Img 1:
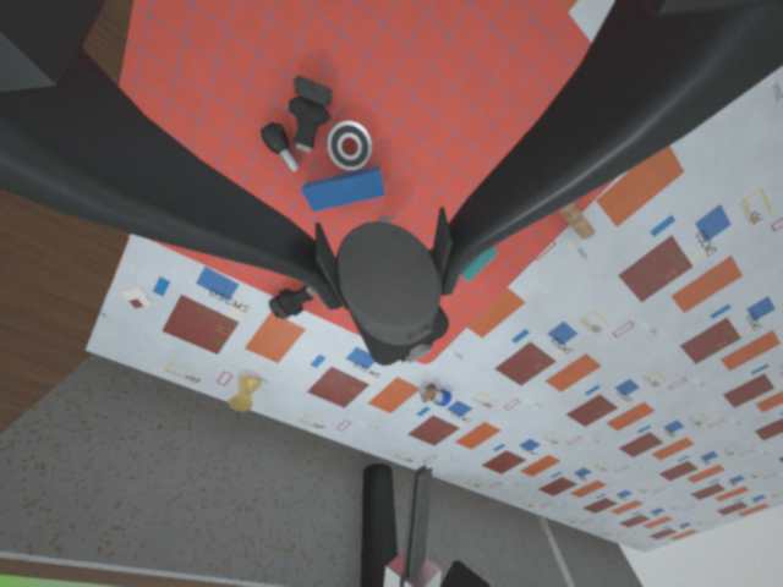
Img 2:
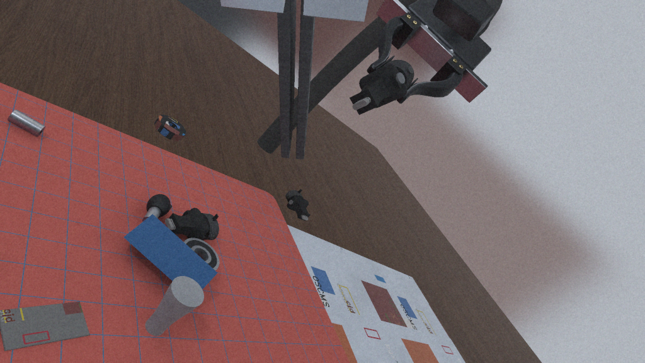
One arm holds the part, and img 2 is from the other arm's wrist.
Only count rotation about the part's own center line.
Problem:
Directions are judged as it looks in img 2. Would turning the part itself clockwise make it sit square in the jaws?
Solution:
No
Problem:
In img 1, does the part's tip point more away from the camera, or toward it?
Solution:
Away
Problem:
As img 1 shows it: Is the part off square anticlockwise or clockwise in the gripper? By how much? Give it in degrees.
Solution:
Anticlockwise, 21°
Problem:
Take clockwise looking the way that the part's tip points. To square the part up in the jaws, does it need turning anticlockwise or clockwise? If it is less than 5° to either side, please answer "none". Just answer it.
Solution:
Clockwise
